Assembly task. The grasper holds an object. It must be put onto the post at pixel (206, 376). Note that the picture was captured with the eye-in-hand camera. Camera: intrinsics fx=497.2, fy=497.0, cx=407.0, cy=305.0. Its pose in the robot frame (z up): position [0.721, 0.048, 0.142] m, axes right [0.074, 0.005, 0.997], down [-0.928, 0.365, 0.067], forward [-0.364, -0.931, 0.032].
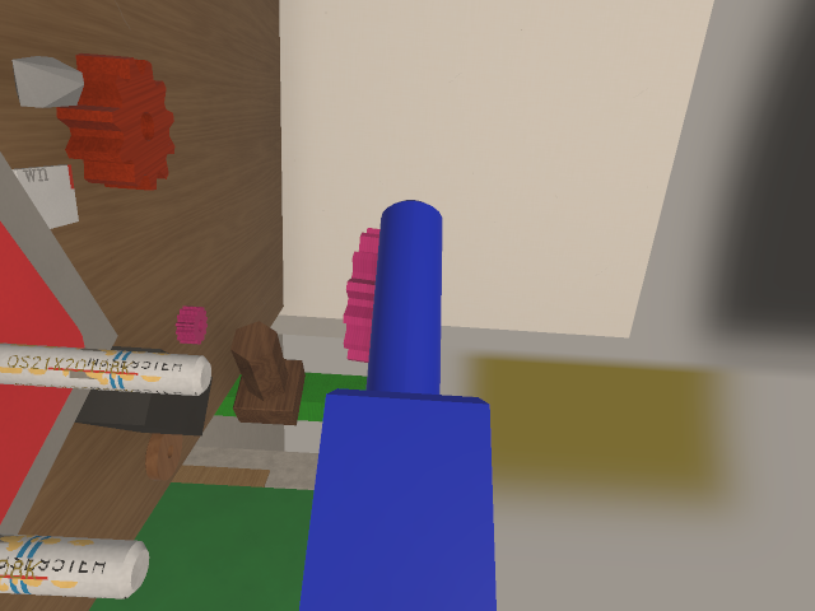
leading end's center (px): [360, 294]
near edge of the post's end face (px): [200, 377]
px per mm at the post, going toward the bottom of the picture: 5.4
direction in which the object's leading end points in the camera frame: [-0.98, -0.14, 0.11]
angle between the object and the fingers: 83°
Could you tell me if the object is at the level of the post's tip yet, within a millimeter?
no
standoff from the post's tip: 2.78 cm
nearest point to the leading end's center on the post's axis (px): [354, 385]
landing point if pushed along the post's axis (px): [216, 284]
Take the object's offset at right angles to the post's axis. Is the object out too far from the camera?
Yes
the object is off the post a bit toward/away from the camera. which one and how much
away, 1.0 mm
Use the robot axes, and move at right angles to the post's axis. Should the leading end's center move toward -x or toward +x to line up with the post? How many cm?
1.53 cm -x
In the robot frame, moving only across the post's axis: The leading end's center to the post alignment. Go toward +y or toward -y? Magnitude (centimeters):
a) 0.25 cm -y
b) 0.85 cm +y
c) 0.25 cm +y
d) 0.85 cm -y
b
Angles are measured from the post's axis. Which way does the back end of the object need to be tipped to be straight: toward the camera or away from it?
The back end needs to be tipped away from the camera.
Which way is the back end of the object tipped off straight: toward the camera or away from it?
The back end is tipped toward the camera.
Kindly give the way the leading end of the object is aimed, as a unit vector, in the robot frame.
[0.02, -0.15, -0.99]
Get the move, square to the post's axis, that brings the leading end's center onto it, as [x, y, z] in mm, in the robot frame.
[-15.3, 8.5, 0.0]
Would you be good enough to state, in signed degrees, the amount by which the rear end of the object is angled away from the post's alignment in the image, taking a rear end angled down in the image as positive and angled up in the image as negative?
+5°
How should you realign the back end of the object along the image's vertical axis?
Tilt it up
